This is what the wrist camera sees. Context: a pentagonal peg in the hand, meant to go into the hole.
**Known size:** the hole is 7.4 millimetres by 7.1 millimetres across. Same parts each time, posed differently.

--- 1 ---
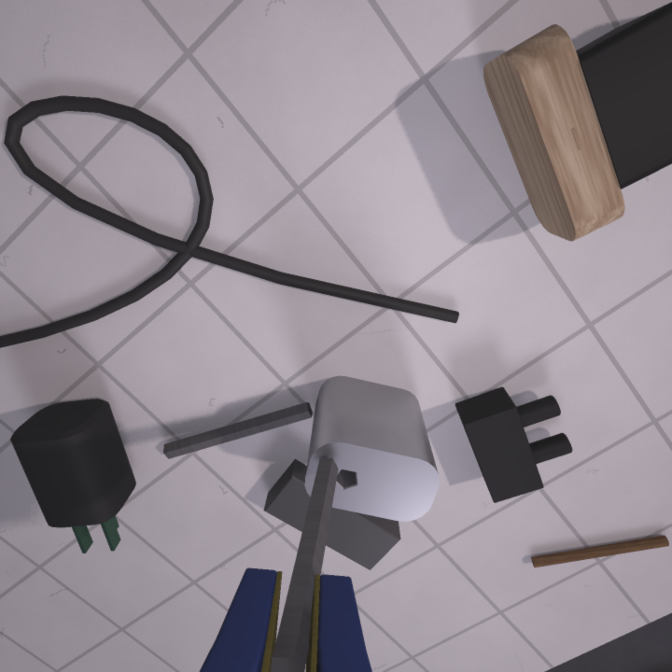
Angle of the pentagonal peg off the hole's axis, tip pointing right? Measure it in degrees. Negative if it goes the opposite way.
4
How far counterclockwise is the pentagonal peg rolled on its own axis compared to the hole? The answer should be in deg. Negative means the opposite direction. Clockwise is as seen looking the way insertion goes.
21
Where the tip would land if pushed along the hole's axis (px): (327, 461)

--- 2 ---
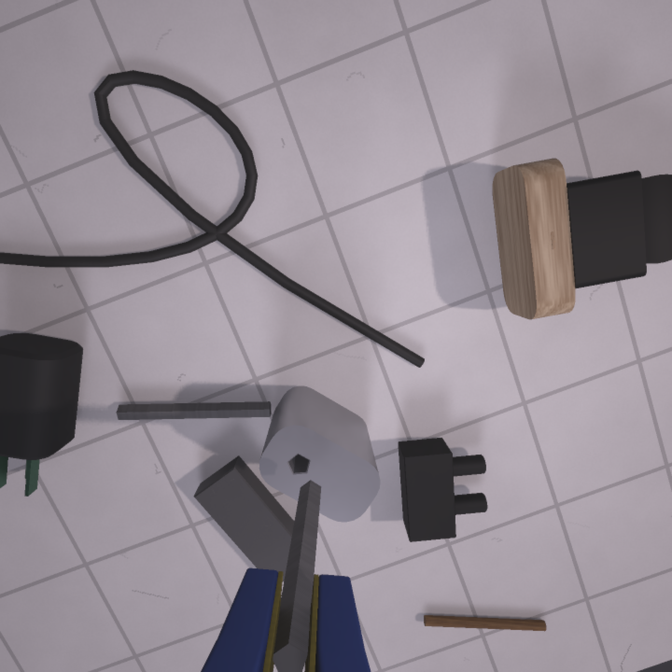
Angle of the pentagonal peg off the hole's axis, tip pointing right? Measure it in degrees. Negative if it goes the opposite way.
2
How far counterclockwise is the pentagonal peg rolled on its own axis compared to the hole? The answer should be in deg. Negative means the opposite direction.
-2
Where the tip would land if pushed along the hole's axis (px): (312, 467)

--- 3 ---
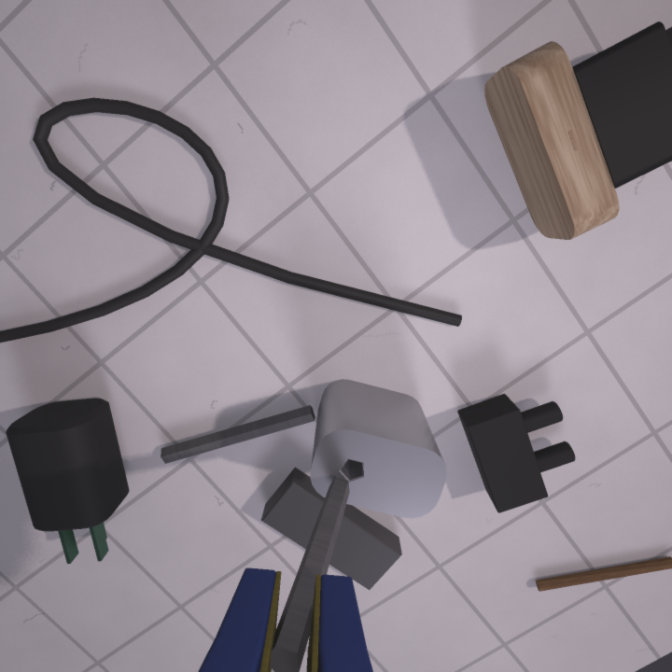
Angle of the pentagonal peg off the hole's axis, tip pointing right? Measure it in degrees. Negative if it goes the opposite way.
9
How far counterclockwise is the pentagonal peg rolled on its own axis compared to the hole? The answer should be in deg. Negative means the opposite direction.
2
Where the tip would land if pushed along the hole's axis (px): (340, 483)

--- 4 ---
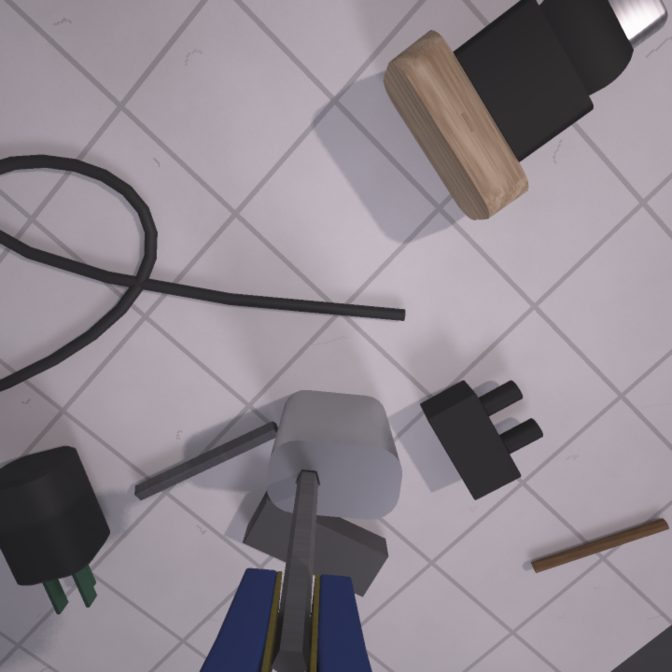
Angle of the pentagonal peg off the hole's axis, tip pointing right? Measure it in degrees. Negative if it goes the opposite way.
0
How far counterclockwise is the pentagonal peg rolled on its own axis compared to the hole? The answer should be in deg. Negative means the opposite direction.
0
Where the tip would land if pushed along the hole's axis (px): (308, 480)

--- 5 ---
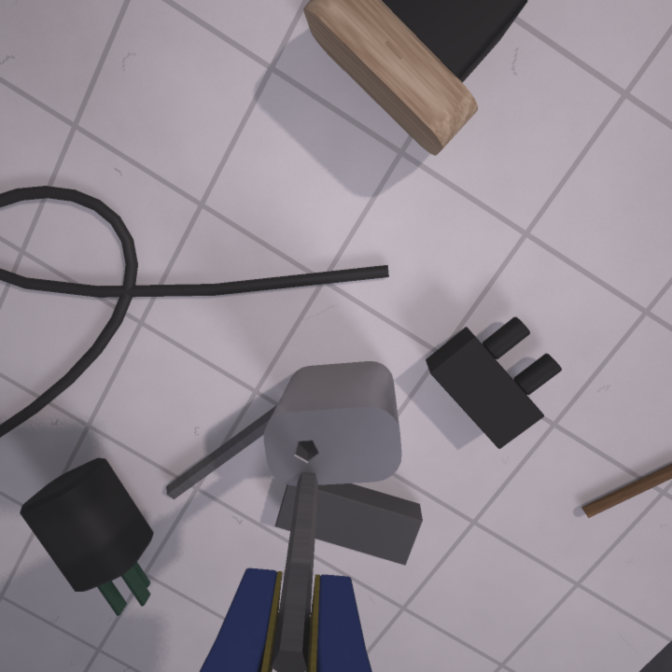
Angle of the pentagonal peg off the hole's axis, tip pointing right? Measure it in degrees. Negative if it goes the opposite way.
-4
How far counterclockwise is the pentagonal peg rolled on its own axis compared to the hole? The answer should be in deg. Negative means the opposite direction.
-12
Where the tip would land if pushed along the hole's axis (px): (308, 479)

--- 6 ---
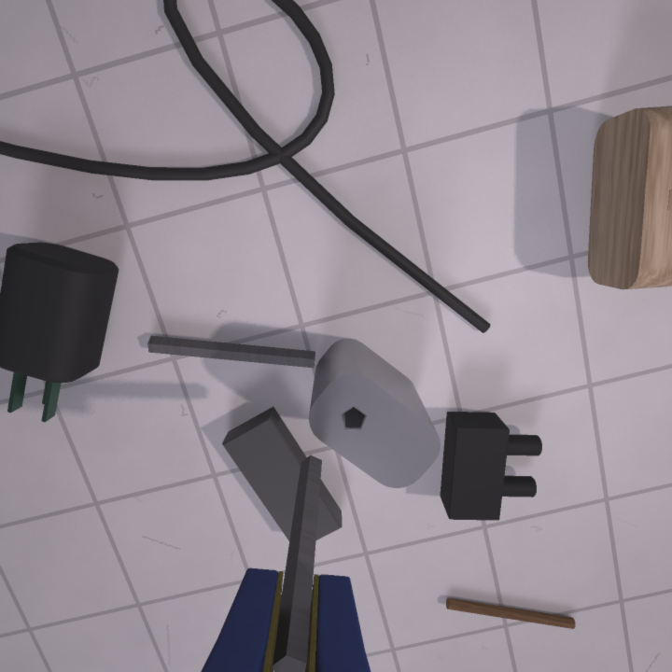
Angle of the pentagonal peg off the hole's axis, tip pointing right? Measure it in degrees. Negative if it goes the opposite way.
1
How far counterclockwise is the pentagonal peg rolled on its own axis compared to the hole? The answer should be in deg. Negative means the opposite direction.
11
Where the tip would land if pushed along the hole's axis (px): (312, 460)

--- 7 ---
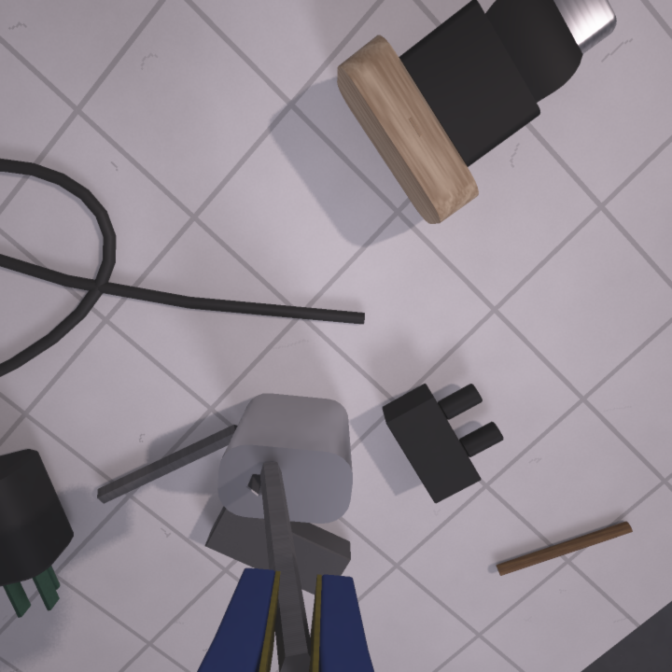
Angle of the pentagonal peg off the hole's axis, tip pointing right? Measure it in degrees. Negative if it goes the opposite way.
-12
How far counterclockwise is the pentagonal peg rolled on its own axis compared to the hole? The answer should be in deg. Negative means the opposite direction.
7
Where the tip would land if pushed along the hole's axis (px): (271, 468)

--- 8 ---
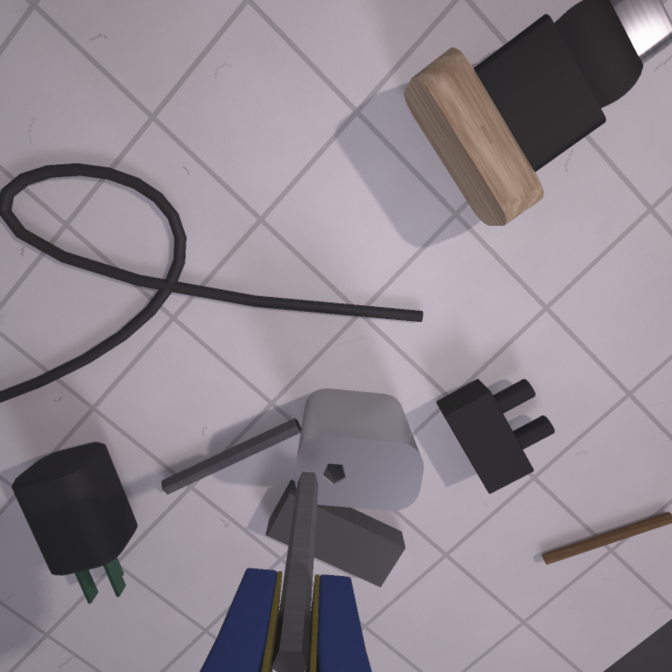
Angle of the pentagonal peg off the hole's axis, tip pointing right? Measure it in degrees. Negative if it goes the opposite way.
0
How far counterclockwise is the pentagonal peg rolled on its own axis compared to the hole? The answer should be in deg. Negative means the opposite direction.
1
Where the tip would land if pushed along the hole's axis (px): (309, 468)
